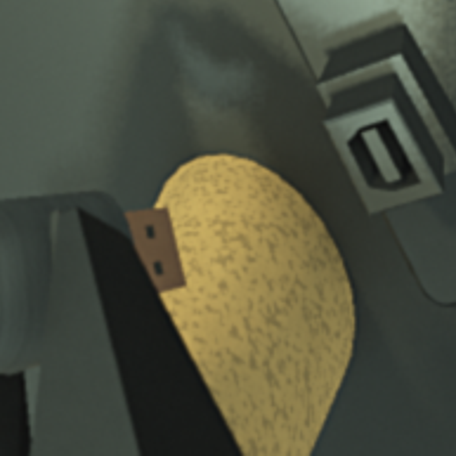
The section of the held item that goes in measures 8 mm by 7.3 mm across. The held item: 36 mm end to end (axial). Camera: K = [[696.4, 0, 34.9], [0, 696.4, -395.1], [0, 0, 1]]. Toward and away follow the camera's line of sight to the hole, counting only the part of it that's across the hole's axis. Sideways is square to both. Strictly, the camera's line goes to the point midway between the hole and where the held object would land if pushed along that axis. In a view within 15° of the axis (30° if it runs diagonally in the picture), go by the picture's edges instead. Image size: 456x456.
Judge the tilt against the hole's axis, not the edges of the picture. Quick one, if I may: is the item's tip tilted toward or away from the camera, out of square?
Away
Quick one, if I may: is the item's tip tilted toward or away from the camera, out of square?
Away
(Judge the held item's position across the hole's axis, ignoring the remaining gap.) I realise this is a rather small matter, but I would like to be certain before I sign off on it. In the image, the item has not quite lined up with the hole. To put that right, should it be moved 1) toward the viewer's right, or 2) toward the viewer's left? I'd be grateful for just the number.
1
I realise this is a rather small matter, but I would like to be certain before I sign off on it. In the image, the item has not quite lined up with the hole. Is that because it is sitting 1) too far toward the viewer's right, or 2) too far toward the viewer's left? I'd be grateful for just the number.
2
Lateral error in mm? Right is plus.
-20.1 mm
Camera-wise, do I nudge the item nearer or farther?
nearer
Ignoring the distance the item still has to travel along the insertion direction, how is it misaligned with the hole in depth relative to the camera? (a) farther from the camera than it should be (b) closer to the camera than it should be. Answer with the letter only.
a
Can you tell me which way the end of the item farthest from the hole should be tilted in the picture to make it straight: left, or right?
Right
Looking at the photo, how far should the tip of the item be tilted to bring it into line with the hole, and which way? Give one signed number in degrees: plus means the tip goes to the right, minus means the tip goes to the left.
-20°
